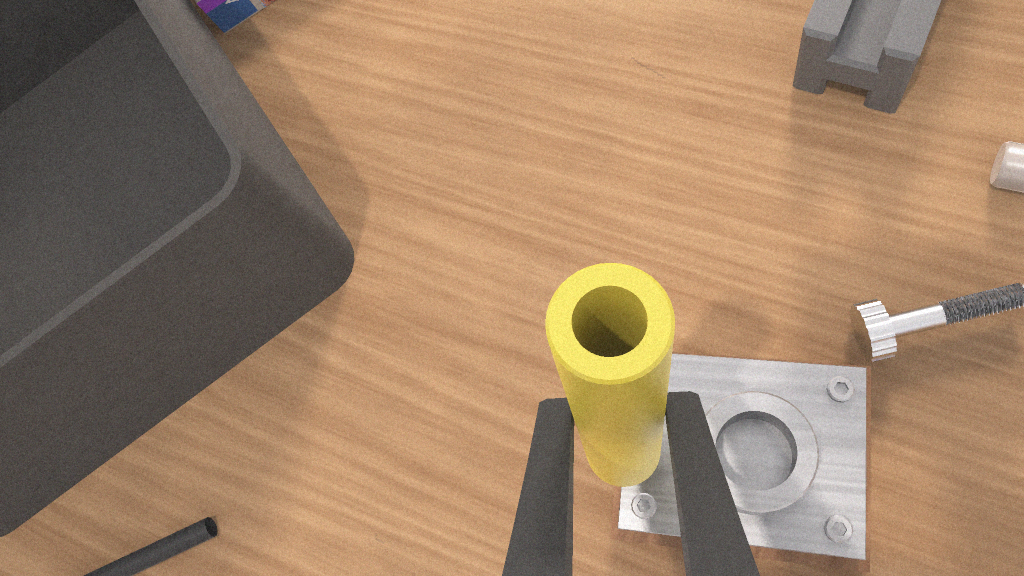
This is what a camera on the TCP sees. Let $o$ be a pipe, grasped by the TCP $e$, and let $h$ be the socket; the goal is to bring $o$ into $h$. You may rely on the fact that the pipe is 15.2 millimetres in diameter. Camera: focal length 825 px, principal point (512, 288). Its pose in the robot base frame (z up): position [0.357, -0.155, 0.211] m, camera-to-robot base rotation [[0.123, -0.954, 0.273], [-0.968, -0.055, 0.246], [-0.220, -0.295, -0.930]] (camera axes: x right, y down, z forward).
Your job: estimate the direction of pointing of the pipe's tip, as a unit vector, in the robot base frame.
[-0.08, 0.07, -0.99]
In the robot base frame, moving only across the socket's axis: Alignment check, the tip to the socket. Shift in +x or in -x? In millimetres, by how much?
+x, 3.1 mm
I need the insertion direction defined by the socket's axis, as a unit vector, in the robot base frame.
[0.00, 0.00, -1.00]
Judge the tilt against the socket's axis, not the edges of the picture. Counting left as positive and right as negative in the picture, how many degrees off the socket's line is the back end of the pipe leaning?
-4°
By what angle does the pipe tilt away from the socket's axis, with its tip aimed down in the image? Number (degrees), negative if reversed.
4
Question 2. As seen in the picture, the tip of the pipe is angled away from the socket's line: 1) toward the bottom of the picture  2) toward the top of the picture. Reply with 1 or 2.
1
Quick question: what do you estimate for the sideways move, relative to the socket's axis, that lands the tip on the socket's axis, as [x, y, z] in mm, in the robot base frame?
[3.1, -26.4, 0.0]
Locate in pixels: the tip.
(623, 449)
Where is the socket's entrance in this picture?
(755, 450)
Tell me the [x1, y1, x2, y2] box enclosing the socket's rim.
[715, 410, 797, 490]
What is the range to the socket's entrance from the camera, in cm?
17.9 cm
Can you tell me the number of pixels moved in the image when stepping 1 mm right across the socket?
5.1
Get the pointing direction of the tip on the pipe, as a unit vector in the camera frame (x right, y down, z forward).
[0.14, 0.37, 0.92]
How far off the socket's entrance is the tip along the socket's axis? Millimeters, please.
Hard to tell from nearly end-on: roughly 0 to 8 mm. A side view would settle it.
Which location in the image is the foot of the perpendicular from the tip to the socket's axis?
(757, 447)
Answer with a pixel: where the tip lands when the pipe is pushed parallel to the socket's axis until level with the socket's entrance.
(625, 452)
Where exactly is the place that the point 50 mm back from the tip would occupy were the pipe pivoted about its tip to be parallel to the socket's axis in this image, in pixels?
(591, 411)
